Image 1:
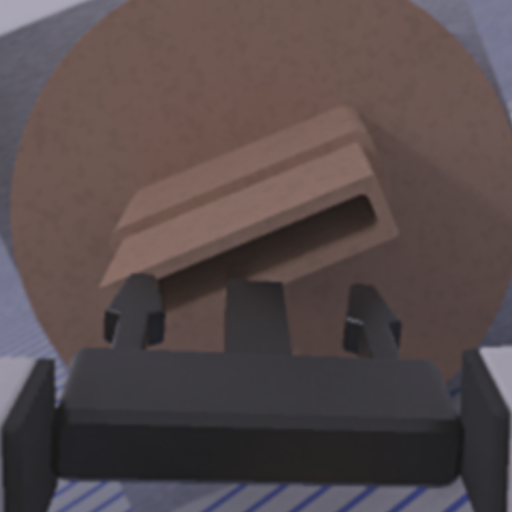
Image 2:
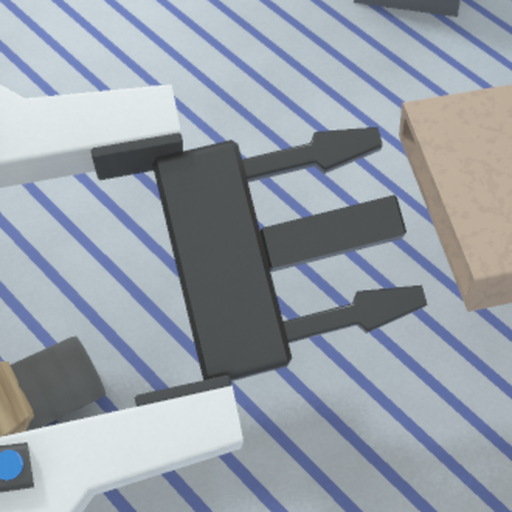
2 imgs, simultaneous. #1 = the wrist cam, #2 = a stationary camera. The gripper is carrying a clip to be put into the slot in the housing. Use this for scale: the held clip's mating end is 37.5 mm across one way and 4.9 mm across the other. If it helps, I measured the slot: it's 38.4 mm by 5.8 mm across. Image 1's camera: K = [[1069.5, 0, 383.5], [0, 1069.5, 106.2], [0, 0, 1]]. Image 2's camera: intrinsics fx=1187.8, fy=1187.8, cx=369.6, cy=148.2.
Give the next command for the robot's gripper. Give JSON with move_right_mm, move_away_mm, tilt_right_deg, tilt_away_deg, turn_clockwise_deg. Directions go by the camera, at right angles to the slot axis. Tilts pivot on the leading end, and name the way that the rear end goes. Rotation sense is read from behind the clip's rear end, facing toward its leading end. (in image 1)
{"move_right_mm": -0.8, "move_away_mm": -3.0, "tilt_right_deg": -3, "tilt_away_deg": -4, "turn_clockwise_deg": -28}
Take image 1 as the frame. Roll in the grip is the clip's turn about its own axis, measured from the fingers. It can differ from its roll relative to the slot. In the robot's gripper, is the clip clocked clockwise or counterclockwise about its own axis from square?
Clockwise
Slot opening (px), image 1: (249, 262)
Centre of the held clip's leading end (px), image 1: (253, 295)
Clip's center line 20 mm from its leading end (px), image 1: (257, 360)
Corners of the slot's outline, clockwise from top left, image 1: (114, 296), (366, 191), (381, 227), (131, 333)
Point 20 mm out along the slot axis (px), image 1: (245, 308)
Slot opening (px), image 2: (433, 202)
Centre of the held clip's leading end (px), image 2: (400, 216)
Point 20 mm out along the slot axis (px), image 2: (326, 222)
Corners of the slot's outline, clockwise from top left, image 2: (404, 115), (469, 277), (465, 297), (402, 136)
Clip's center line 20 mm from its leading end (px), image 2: (293, 243)
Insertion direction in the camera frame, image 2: [0.96, -0.17, 0.21]
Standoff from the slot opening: 5.9 mm
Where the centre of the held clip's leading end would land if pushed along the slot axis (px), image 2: (431, 210)
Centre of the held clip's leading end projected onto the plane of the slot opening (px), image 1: (253, 282)
